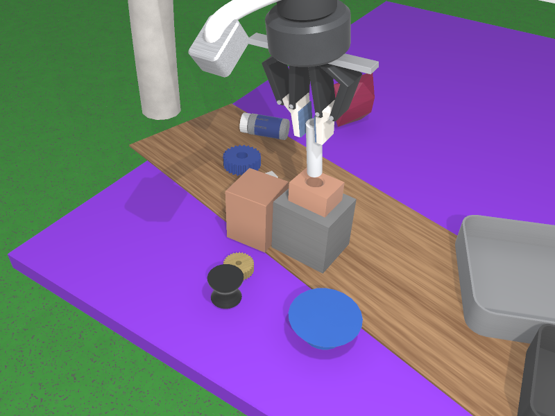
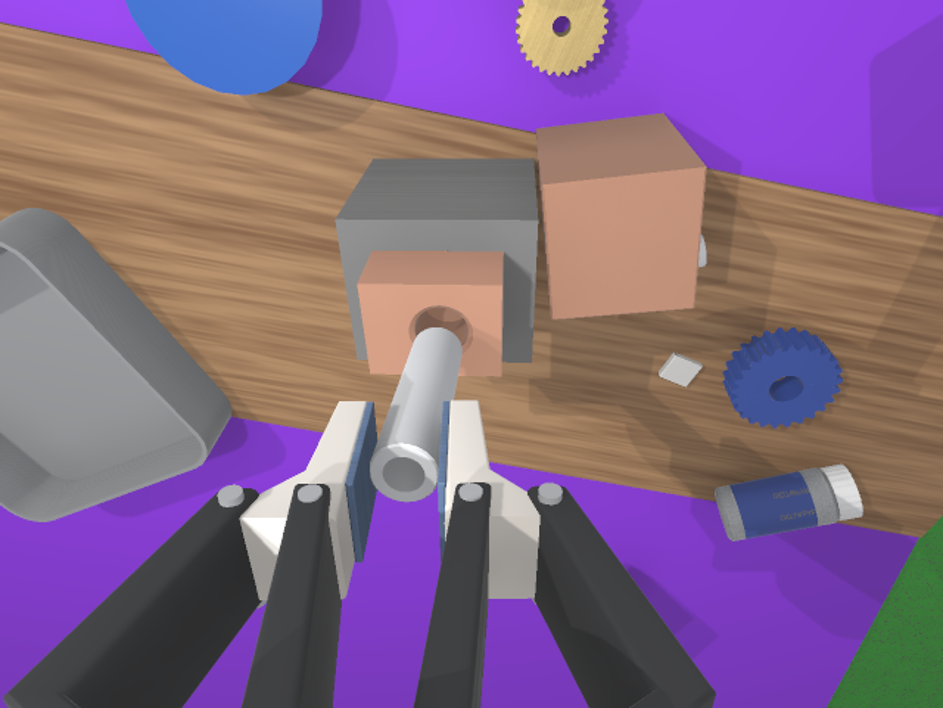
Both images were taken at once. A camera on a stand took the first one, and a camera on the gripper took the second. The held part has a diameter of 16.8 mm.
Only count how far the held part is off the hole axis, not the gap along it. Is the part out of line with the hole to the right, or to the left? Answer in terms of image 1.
left

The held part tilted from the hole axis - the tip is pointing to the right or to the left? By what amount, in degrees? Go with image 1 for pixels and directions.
4 deg right

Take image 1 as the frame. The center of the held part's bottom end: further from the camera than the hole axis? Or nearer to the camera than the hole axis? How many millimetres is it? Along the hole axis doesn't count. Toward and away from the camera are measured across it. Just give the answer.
1.7 mm nearer

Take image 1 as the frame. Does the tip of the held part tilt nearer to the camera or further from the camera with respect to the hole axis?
further
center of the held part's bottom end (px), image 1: (314, 172)
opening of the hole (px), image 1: (314, 181)
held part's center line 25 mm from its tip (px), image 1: (314, 155)
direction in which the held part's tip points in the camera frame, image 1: [0.06, 0.67, 0.74]
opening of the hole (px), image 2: (441, 333)
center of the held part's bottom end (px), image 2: (437, 350)
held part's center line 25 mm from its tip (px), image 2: (427, 385)
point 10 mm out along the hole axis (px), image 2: (438, 349)
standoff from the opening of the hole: 13.5 mm
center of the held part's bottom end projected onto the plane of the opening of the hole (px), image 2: (441, 328)
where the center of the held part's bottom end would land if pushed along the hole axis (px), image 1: (313, 181)
